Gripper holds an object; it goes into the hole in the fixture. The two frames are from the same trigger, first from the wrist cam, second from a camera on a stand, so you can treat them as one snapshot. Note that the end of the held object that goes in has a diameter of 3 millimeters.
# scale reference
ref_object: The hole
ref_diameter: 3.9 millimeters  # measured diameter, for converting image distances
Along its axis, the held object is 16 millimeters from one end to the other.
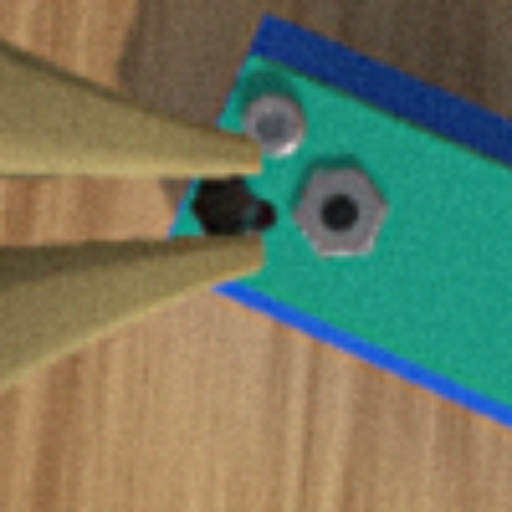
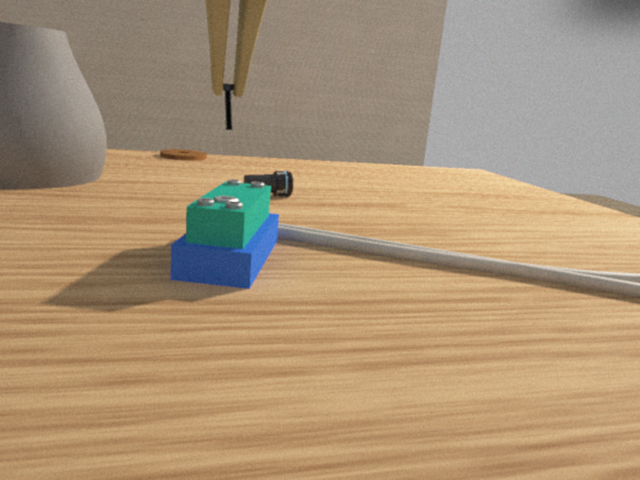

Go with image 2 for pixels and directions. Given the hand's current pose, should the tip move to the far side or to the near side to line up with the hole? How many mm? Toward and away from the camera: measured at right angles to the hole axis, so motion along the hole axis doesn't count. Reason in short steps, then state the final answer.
Image 2: tip at (229, 129), hole at (226, 198)
Image 1: tip at (261, 216), hole at (338, 212)
Let g be the gap along the axis, d the offset away from image 2's camera, and s the offset to the right in image 2
s ≈ 0.1 mm
In image 2 it looks 25.4 mm out along the axis: 0.98 g + 0.21 d = 25.4
In image 1 it looks 6.7 mm out along the axis: 0.22 g - 0.95 d + 0.23 s = 6.7
Solving: g = 26.1 mm, d = -1.0 mm
Final answer: 1.0 mm to the far side
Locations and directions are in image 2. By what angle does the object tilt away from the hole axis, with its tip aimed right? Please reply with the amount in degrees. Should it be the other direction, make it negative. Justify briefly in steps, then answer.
Tip at (229, 129)
10 mm back along its center line: (228, 101)
If it were straight, that would be at (230, 102)
The difference has a component of 2.2 px left
At about 2.77 px/mm, that's 2.2 / 2.77 = 0.8 mm
Its rear end leans asin(0.8 / 10) = 5° that way, so its tip points right
Final answer: 5
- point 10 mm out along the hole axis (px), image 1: (315, 214)
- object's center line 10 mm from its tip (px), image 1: (237, 209)
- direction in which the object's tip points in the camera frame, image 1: [0.03, 0.09, 1.00]
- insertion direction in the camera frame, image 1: [0.09, 0.02, 1.00]
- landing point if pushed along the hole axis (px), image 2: (226, 198)
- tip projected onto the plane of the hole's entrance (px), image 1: (329, 212)
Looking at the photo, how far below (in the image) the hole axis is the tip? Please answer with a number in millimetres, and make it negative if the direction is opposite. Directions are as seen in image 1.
0.0
